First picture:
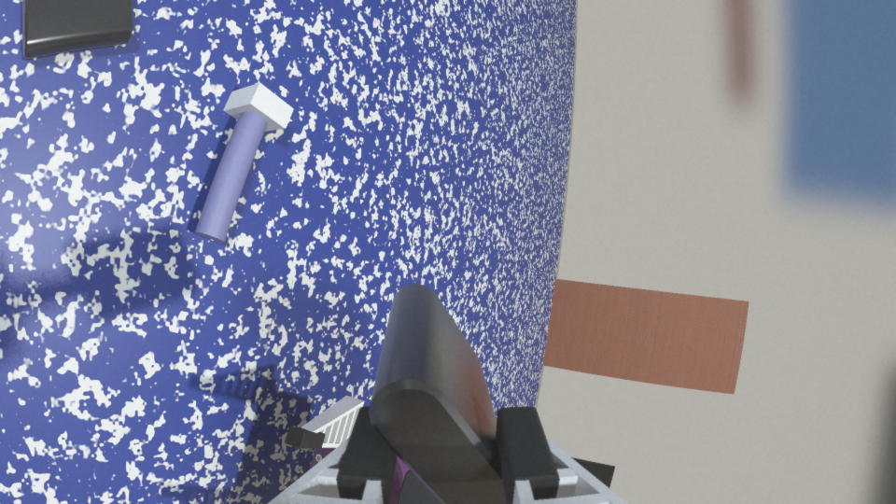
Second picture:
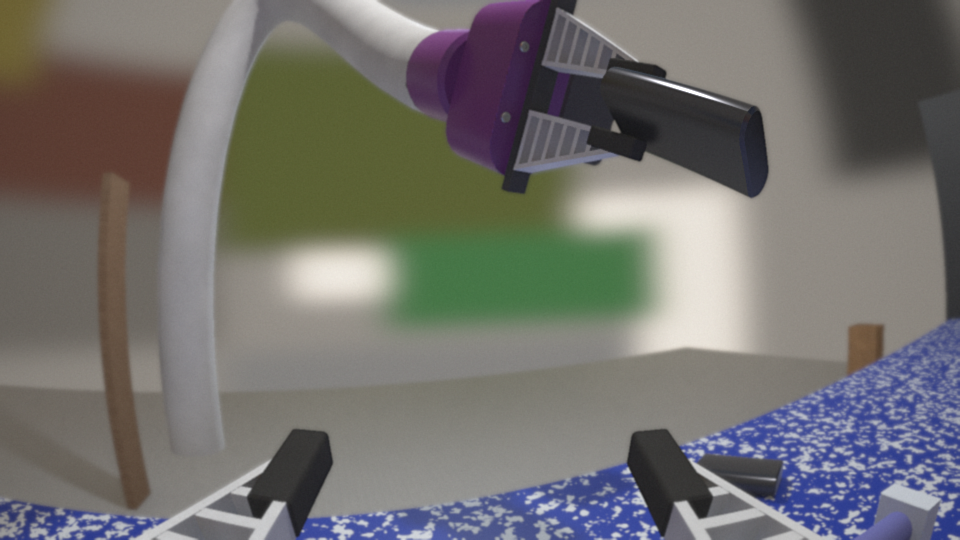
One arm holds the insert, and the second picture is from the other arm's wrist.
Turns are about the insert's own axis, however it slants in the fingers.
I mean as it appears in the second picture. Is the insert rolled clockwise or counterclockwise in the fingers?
clockwise
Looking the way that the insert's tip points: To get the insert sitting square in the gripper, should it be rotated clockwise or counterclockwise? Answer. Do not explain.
clockwise
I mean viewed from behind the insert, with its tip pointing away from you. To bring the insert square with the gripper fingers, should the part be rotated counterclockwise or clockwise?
clockwise
